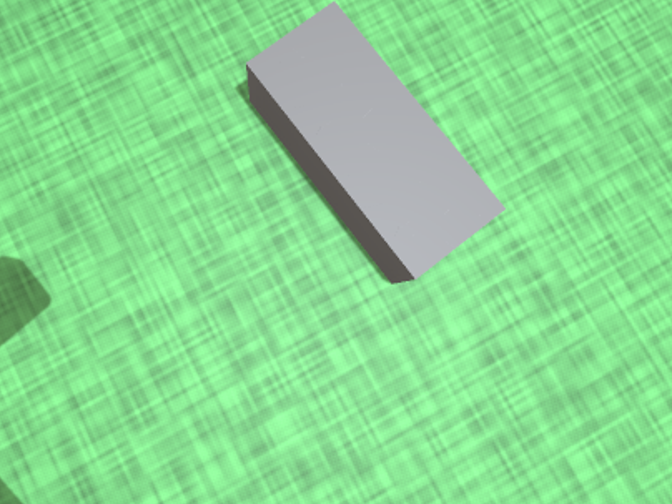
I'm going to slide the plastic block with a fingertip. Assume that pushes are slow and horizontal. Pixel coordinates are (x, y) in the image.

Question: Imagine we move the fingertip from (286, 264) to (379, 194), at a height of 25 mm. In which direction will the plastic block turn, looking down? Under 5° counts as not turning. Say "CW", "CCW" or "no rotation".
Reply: CCW
